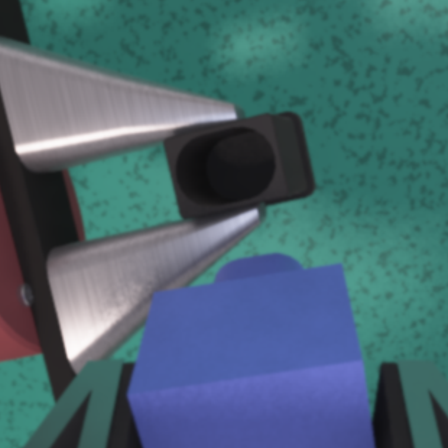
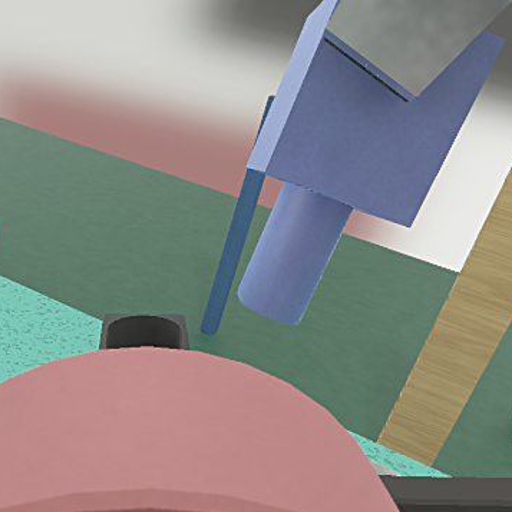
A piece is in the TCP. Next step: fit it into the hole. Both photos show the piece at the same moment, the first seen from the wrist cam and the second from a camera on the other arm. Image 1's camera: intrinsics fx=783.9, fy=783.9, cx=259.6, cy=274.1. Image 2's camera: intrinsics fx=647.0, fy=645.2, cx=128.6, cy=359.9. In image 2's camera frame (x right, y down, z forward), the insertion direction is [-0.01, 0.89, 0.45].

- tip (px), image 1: (260, 281)
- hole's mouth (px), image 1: (224, 167)
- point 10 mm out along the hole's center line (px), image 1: (211, 168)
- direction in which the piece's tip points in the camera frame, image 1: [0.00, -0.44, 0.90]
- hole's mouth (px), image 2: (144, 336)
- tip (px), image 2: (266, 308)
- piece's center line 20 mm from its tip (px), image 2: (310, 209)
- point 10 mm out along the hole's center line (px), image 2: (145, 288)
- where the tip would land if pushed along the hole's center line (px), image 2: (263, 331)
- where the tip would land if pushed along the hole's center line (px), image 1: (265, 277)
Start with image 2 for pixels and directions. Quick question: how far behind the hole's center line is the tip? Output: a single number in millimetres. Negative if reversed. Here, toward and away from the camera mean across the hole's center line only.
+5.8
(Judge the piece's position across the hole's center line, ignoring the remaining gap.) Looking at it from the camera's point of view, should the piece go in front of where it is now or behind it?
front
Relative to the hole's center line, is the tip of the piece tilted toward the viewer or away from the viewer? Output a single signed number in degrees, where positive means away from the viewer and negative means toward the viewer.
-10.0
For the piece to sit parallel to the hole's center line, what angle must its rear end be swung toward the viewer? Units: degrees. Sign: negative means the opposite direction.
+10.0
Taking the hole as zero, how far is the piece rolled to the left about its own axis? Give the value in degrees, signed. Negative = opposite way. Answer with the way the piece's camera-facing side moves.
+4.9
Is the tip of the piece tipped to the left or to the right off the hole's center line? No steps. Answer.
left
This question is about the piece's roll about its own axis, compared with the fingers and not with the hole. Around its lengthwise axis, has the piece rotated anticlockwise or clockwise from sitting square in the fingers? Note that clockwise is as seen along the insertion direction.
anticlockwise
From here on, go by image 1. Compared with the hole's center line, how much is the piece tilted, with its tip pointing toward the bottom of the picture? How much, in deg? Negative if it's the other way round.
-17.5
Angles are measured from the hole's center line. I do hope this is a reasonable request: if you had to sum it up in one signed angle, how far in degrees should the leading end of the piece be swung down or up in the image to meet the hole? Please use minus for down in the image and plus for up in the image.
-17.5°
